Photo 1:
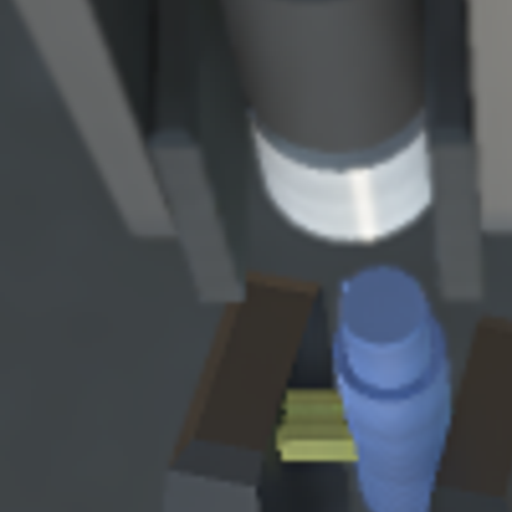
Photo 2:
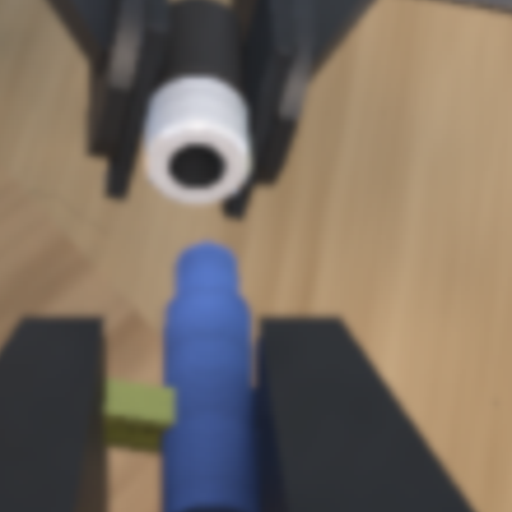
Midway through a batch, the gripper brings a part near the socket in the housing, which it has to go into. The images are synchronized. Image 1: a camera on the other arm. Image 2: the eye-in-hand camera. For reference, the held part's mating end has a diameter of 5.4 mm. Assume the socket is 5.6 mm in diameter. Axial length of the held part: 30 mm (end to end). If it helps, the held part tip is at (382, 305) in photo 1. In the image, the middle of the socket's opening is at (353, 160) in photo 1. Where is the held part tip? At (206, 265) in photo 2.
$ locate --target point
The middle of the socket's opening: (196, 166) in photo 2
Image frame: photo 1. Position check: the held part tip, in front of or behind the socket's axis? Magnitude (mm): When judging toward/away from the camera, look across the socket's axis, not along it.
1.3 mm in front

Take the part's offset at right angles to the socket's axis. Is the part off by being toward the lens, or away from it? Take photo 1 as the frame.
Toward the lens, 1.3 mm.
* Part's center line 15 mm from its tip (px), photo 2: (208, 390)
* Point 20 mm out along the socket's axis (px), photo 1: (380, 319)
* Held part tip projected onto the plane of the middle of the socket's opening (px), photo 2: (204, 157)
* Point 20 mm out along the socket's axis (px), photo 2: (198, 312)

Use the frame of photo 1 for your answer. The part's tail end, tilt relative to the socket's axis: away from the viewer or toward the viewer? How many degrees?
0.0 degrees
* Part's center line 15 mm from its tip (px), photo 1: (397, 402)
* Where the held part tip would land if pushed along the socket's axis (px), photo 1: (362, 181)
